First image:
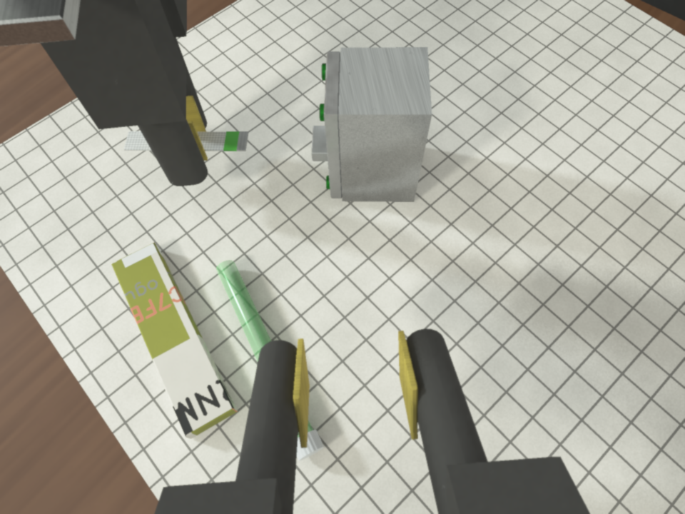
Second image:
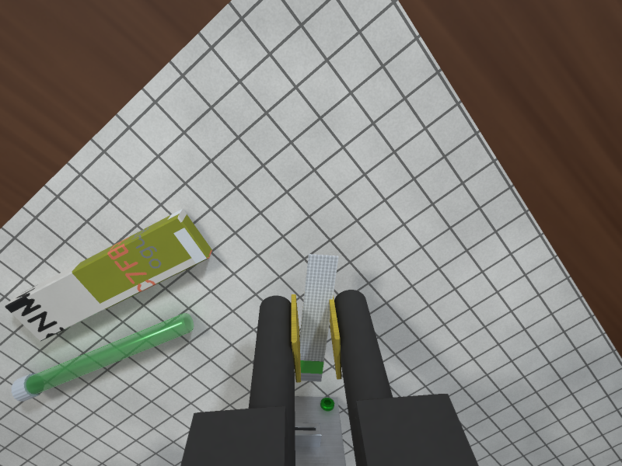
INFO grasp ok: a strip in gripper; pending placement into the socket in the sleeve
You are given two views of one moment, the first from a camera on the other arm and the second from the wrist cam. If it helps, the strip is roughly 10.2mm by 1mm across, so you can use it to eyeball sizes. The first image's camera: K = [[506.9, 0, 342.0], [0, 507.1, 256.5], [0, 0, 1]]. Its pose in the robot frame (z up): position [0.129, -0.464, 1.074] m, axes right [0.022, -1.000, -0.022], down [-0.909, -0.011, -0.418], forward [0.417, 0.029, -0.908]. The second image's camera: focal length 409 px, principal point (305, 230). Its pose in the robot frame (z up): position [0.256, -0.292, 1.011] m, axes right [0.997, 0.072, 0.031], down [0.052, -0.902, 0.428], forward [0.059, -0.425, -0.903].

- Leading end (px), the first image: (247, 141)
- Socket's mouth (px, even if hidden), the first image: (312, 143)
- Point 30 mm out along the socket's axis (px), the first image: (246, 143)
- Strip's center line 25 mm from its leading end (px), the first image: (192, 141)
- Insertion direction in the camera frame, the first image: [1.00, 0.01, -0.03]
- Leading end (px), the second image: (308, 380)
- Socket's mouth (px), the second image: (303, 428)
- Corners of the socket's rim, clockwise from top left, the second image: (291, 426), (315, 427), (315, 430), (291, 429)
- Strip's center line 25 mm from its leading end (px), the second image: (314, 328)
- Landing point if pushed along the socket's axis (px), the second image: (303, 431)
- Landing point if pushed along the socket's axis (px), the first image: (312, 141)
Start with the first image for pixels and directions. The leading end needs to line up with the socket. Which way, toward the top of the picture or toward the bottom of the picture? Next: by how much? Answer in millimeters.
0.8 mm down
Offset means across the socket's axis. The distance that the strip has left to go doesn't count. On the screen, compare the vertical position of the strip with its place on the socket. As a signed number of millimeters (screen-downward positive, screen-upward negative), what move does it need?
+0.8 mm
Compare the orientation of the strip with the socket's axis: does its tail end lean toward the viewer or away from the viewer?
Away
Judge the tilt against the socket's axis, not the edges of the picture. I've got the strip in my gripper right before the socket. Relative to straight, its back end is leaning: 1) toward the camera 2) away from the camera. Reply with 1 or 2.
2
